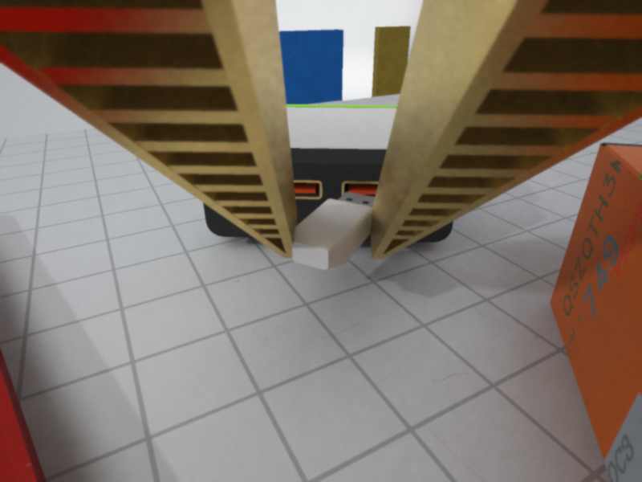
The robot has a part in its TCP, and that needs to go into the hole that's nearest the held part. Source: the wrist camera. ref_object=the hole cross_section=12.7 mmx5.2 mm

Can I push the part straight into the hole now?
Not yet. Tilt the part's back end 21° right and 3° away from the camera, pivoting on its leading end. Then slide it straight in.
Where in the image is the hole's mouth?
(362, 190)
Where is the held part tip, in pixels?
(363, 201)
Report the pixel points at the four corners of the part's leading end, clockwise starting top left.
(346, 191), (382, 197), (381, 211), (345, 204)
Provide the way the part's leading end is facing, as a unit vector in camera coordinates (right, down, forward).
[0.43, -0.43, 0.80]
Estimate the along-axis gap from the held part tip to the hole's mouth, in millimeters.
8.6 mm
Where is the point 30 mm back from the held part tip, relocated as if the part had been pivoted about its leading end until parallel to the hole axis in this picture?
(366, 248)
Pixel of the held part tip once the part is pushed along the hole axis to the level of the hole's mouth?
(362, 190)
